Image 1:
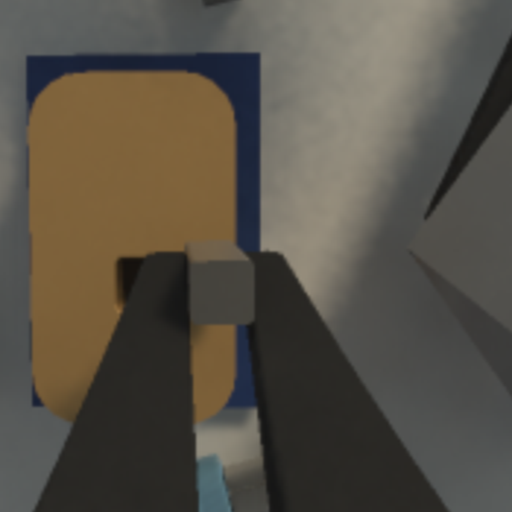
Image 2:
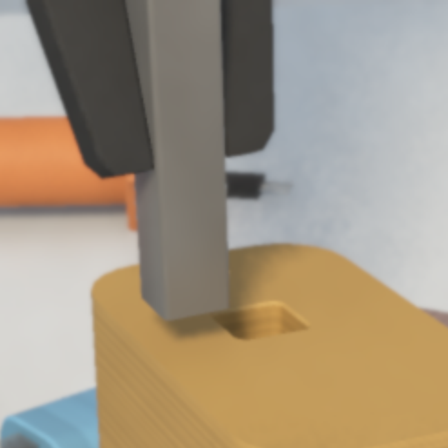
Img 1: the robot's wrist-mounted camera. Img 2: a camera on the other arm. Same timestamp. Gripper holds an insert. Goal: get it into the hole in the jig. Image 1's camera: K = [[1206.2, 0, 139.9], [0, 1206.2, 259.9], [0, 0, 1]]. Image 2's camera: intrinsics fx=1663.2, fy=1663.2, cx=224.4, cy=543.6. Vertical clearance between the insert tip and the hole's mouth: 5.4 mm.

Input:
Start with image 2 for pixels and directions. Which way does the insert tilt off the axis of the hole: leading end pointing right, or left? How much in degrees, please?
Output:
Right, 1°
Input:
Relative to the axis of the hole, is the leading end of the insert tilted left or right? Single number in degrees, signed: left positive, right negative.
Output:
-1
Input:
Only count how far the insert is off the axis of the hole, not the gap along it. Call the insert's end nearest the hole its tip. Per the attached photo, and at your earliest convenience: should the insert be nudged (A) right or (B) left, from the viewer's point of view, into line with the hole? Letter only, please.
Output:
A
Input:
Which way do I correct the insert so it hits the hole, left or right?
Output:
right
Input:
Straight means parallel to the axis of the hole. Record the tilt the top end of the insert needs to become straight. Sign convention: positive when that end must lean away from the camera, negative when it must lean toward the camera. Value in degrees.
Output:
2°
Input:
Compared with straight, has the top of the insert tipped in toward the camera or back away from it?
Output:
It has tipped 2 degrees in toward the camera.
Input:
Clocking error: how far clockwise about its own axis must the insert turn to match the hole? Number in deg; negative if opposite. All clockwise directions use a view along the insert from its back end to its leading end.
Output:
0
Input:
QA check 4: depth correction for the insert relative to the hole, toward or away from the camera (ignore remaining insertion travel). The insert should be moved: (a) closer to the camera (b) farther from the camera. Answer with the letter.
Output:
b
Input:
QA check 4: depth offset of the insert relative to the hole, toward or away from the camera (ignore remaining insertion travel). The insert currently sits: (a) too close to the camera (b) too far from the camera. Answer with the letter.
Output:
a
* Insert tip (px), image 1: (209, 265)
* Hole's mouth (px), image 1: (143, 284)
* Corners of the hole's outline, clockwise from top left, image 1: (115, 257), (170, 257), (170, 311), (116, 312)
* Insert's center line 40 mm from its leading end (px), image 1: (221, 290)
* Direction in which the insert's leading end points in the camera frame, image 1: [0.02, -0.08, 1.00]
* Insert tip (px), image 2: (185, 301)
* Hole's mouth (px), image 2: (260, 320)
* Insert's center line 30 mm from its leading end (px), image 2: (172, 26)
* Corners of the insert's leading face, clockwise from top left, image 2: (139, 295), (204, 283), (232, 307), (165, 321)
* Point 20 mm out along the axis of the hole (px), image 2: (260, 150)
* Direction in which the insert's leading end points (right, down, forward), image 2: [0.03, 0.85, 0.52]
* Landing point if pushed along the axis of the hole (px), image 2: (186, 346)
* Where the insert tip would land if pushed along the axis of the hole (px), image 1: (209, 262)
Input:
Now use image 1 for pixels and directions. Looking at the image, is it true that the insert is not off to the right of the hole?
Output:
No
